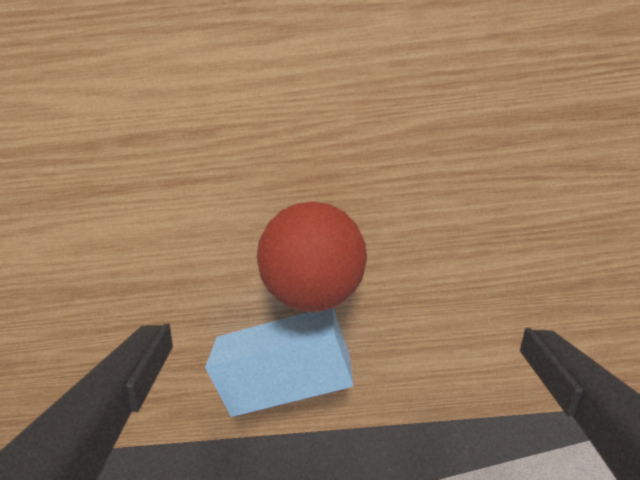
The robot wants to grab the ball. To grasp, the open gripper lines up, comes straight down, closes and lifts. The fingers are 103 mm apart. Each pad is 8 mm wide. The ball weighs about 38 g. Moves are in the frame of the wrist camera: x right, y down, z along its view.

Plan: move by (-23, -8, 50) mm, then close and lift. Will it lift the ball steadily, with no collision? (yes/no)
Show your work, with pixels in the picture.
Open fingertips: (162, 287) and (408, 290)
Their height above the table: 43 mm
Way in: clear.
The fingers overlap it by 7 mm from their tips.
They meet a corner or a slope.
That's too steep for friction to hold.
Answer: no

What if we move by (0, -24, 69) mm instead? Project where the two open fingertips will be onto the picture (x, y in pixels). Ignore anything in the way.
(226, 247) and (447, 250)
